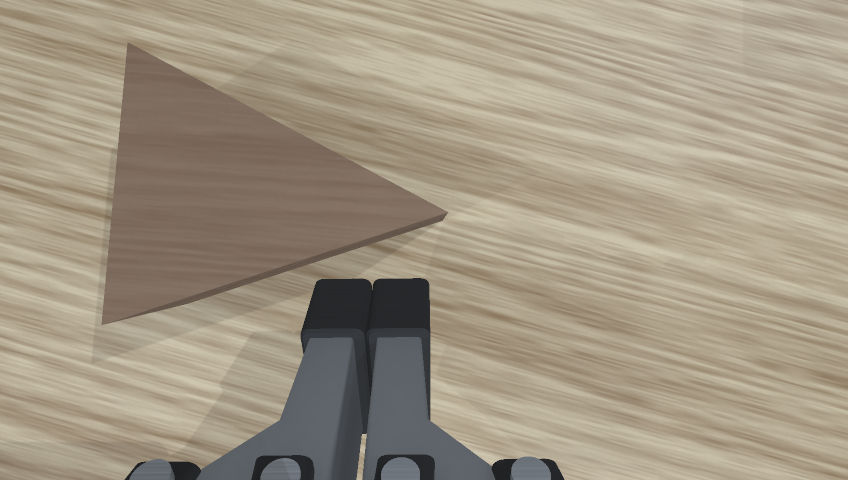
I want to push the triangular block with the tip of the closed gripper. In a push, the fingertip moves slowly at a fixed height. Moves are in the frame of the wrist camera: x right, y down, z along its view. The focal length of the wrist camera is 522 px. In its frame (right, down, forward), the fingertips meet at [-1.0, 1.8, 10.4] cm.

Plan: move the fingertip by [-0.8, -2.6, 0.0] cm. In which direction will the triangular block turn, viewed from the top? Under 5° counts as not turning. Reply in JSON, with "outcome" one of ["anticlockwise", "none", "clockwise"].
{"outcome": "anticlockwise"}

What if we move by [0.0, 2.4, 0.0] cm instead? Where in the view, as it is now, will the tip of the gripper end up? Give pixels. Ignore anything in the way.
[375, 450]
